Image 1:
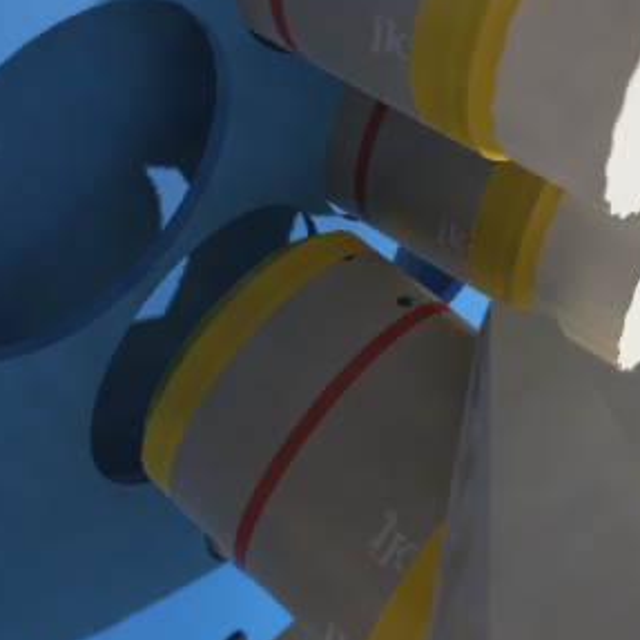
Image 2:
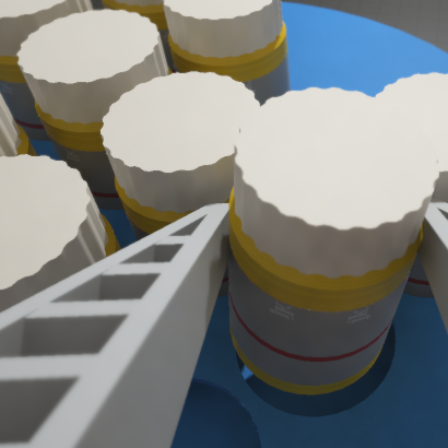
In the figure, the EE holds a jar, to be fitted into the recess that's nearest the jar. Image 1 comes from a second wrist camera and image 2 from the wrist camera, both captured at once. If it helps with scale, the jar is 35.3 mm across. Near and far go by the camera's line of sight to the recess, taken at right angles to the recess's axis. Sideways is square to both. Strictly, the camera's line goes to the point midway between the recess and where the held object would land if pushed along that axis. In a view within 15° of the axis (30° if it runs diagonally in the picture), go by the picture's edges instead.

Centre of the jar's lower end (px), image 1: (250, 344)
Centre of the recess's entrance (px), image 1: (216, 342)
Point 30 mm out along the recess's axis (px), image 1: (413, 481)
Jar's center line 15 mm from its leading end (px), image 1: (342, 423)
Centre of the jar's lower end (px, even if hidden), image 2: (308, 322)
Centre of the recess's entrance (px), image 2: (316, 335)
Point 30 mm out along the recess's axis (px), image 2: (312, 258)
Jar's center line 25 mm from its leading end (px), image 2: (319, 257)
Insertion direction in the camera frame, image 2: [-0.02, 0.71, 0.70]
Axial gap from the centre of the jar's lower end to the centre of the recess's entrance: 3.9 mm
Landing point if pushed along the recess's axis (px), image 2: (308, 331)
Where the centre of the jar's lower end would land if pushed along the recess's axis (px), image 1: (226, 327)
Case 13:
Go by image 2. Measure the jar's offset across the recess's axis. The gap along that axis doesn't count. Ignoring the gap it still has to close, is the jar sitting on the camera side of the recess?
No
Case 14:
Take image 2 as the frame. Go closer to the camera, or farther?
Closer.
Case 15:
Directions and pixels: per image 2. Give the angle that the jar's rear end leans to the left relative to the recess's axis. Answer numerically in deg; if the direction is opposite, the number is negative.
-7
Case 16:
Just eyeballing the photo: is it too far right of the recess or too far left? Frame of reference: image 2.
It's too far left.
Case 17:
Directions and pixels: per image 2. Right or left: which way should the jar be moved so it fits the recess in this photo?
right
